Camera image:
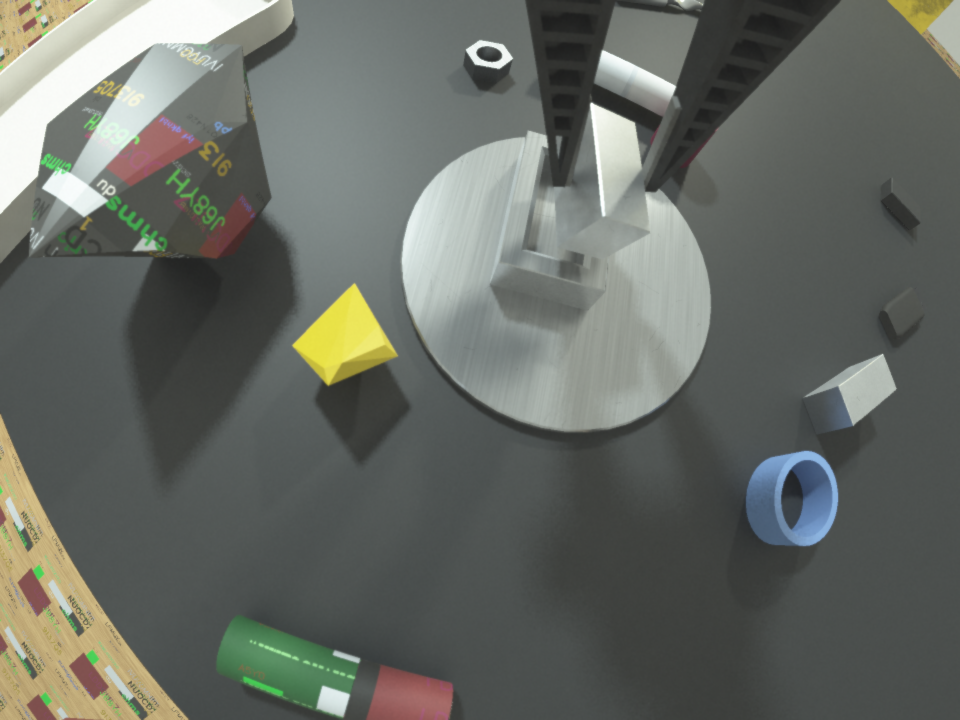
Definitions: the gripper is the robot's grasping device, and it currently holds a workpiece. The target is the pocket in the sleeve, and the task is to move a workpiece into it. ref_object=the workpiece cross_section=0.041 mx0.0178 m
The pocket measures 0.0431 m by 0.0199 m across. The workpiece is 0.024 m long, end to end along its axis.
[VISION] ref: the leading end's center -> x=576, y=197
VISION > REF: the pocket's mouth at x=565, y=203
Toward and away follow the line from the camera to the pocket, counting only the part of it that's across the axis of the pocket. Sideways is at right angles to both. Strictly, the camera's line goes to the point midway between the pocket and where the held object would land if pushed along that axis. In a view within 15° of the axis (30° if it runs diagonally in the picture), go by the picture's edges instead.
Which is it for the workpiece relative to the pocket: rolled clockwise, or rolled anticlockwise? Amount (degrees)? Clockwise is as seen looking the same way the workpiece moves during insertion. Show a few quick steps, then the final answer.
Across its leading end, its midline runs from x=572, y=148 to x=579, y=253
Matched to the pocket, that would run from x=582, y=152 to x=568, y=249
So it's rolled about 12° anticlockwise
Final answer: 12° anticlockwise
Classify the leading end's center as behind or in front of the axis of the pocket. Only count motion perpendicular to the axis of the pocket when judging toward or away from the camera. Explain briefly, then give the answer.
Leading end at x=576, y=197, pocket at x=565, y=203
Gap along the axis ≈ 10.7 mm
Pushed straight in, it lands at x=566, y=214
Its miss has a component of 8.8 px toward the viewer
Scale that way ≈ 2.23 px/mm
Offset = 8.8 / 2.23 = 3.9 mm
Final answer: In front
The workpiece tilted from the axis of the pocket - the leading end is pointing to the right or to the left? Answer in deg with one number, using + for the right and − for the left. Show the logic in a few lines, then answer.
Leading end at x=576, y=197
20 mm back along its center line: x=614, y=169
If it were straight, that would be at x=596, y=161
The difference has a component of 19.4 px to the right
At about 3.36 px/mm, that's 19.4 / 3.36 = 5.8 mm
Its upper end leans asin(5.8 / 20) = 17° that way, so its leading end points to the left
Final answer: -17
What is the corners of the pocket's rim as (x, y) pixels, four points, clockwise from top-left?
x=546, y=151, x=596, y=166, x=584, y=262, x=528, y=246
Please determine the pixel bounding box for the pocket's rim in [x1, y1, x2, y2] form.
[528, 151, 596, 262]
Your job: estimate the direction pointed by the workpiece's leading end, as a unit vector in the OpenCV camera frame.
[-0.43, 0.18, 0.89]
